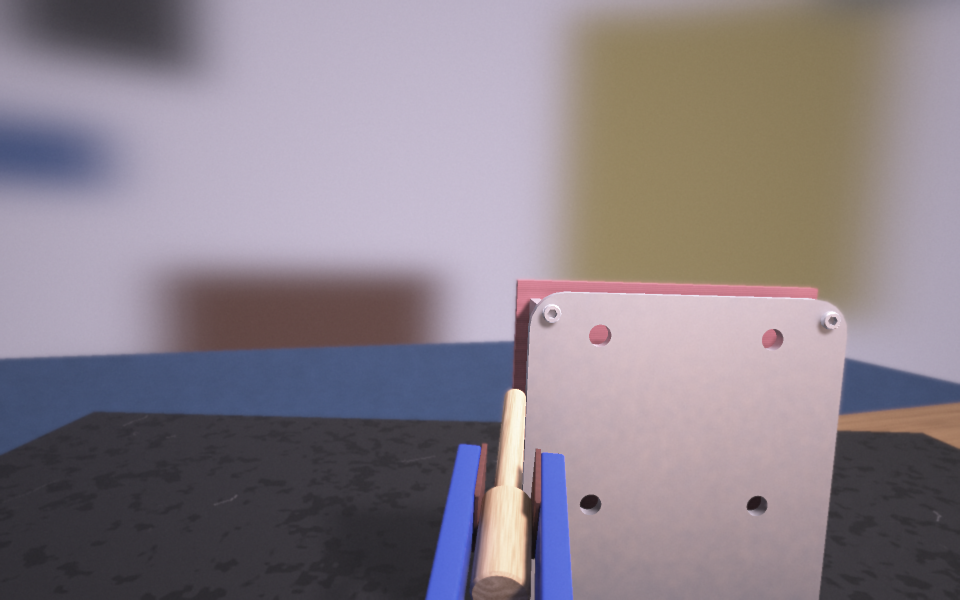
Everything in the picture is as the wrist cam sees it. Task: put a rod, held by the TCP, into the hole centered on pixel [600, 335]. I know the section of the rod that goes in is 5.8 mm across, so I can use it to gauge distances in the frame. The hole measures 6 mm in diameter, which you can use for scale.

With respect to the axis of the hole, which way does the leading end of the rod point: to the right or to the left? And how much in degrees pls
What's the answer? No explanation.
Right, 8°
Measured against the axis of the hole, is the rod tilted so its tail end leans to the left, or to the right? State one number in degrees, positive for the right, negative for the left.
-8
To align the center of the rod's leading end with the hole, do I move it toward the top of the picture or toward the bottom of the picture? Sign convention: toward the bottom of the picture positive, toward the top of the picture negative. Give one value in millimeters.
-16
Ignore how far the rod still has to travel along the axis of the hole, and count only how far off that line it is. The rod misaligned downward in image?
Yes
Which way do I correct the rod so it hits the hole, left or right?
right
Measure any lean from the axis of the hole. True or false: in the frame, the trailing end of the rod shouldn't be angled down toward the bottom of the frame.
True
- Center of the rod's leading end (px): (515, 398)
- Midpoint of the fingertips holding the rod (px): (509, 473)
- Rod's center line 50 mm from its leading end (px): (503, 550)
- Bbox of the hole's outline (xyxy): [589, 324, 611, 346]
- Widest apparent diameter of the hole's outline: 23 px
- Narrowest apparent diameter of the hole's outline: 22 px
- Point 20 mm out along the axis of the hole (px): (623, 351)
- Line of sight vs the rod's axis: 33°
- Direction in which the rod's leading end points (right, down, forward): [0.10, -0.39, 0.92]
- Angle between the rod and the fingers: 0°
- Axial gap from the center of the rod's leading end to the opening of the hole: 2 mm
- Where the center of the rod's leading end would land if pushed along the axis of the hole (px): (514, 396)
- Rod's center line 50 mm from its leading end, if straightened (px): (547, 481)
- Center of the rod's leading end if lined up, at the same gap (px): (602, 337)
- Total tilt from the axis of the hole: 18°
